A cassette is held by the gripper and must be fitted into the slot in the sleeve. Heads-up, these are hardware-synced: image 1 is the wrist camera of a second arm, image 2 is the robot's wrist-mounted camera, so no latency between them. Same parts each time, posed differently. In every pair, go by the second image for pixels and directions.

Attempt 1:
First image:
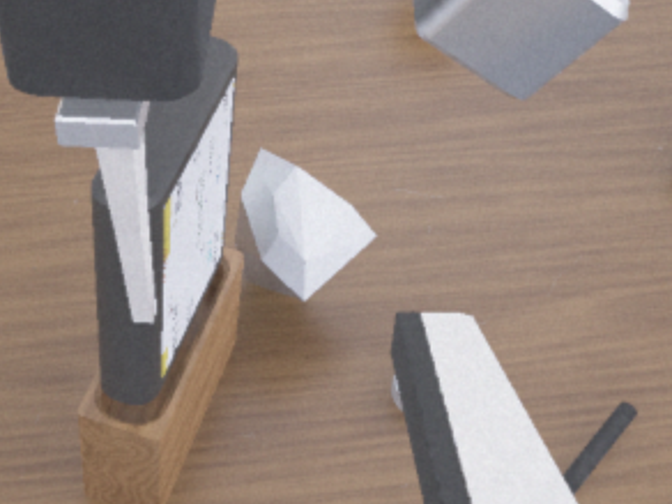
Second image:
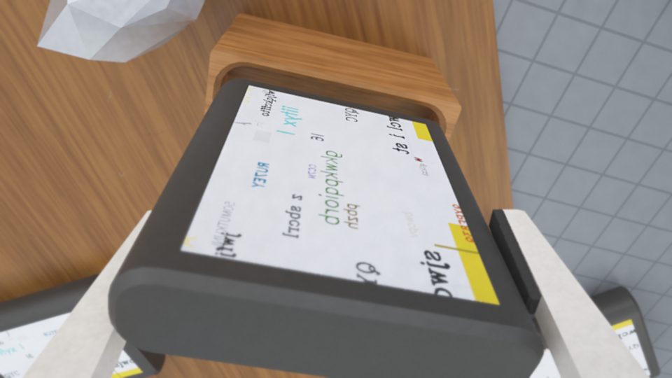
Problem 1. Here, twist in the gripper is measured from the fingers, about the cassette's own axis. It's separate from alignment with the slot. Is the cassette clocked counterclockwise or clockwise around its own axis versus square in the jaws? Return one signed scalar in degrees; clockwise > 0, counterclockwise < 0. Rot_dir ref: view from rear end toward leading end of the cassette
13
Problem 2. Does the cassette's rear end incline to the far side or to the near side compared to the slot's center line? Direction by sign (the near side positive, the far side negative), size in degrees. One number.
0
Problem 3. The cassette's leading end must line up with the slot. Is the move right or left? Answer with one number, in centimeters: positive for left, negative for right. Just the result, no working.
0.01
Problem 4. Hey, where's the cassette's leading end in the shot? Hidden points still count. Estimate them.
(332, 124)
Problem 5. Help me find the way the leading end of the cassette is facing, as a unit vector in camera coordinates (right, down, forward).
[-0.01, -0.53, 0.85]

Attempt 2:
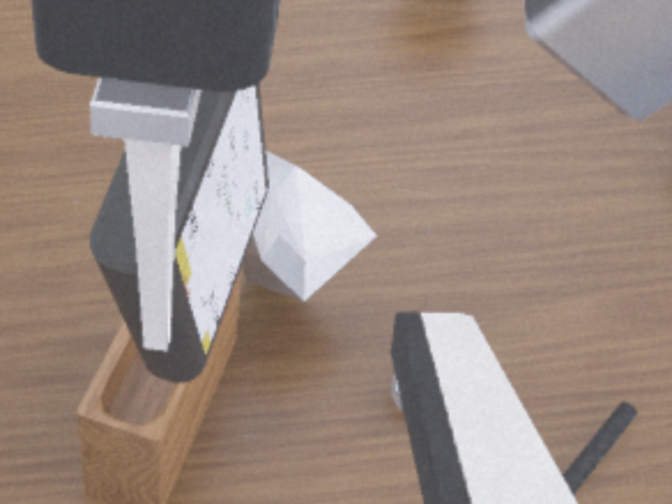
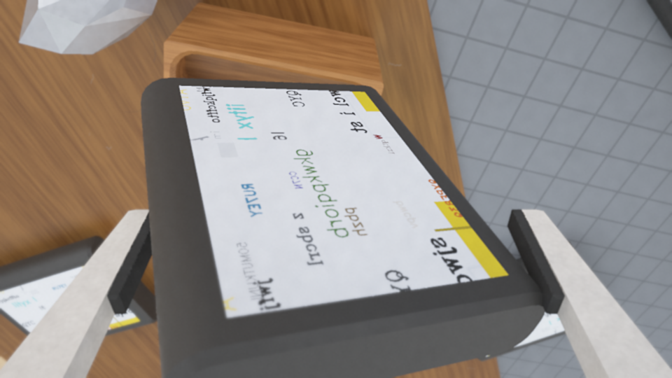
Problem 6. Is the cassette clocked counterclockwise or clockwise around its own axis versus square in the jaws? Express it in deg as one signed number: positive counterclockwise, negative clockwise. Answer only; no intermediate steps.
-12
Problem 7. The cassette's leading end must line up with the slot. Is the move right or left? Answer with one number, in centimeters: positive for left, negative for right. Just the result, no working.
0.00
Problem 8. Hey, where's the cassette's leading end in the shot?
(269, 107)
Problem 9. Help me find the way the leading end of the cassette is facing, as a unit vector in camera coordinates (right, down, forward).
[-0.33, -0.62, 0.71]
